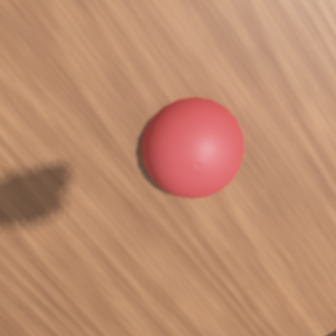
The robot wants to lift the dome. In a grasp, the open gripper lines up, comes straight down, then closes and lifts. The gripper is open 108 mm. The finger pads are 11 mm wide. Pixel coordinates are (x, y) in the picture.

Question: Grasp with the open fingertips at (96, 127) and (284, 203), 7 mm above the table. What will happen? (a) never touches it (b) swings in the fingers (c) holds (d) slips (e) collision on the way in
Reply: c
